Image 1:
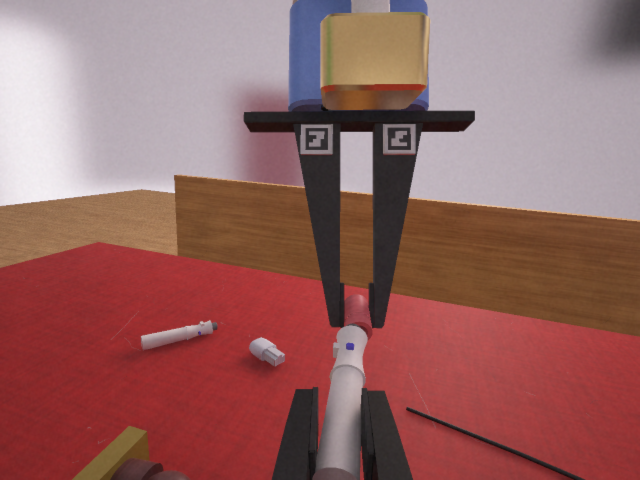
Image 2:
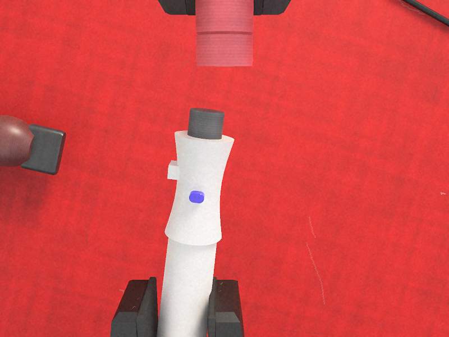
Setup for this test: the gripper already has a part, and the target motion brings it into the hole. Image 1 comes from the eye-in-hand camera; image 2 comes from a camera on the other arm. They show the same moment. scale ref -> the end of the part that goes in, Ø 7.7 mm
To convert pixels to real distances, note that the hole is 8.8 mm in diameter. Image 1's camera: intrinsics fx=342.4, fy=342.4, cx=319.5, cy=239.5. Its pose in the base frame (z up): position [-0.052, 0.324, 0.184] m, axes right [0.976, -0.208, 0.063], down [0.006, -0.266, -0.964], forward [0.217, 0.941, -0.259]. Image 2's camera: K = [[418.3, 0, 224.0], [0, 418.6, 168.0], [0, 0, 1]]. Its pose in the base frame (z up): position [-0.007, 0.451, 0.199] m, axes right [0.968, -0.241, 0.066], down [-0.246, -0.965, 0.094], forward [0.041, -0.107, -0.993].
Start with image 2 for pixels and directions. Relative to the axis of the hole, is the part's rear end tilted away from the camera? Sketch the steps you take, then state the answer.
Tip at [207, 110]
50 mm back along its center line: [184, 313]
If it were straight, that would be at [209, 311]
The difference has a component of 3.1 px towards the camera
At about 2.38 px/mm, that's 3.1 / 2.38 = 1.3 mm
Its rear end leans asin(1.3 / 50) = 1° that way, so its tip points away from the camera
So: No
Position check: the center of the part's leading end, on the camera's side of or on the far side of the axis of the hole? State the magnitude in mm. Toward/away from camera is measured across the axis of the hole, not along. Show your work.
Image 2: tip at [207, 110], hole at [224, 65]
Image 1: tip at [352, 330], hole at [358, 332]
Let g be the gap along the axis, d the offset away from image 2's camera, and s the offset to the right in image 2
s ≈ -3.9 mm
In image 2 it looks 9.4 mm out along the axis: 1.0 g - 0.02 d = 9.4
In image 1 it looks -1.3 mm out along the axis: 0.64 g + 0.76 d + 0.11 s = -1.3
Solving: g = 9.2 mm, d = -8.9 mm
So: 8.9 mm to the camera's side
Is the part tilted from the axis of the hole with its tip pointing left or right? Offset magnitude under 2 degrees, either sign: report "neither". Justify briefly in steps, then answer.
Tip at [207, 110]
50 mm back along its center line: [184, 313]
If it were straight, that would be at [209, 311]
The difference has a component of 25.1 px left
At about 4.04 px/mm, that's 25.1 / 4.04 = 6.2 mm
Its rear end leans asin(6.2 / 50) = 7° that way, so its tip points right
So: Right
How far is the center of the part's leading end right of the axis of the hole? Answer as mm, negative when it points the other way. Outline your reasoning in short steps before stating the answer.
Tip at [207, 110], hole at [224, 65]
Gap along the axis ≈ 9.3 mm
Pushed straight in, it lands at [207, 66]
Its miss has a component of 17.4 px left
Scale that way ≈ 4.47 px/mm
Offset = 17.4 / 4.47 = 3.9 mm
So: -3.9
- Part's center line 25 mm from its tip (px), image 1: [348, 370]
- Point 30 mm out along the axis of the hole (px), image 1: [364, 381]
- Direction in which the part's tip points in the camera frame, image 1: [0.16, -0.38, 0.91]
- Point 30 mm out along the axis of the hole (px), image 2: [224, 188]
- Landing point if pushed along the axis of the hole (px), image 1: [351, 317]
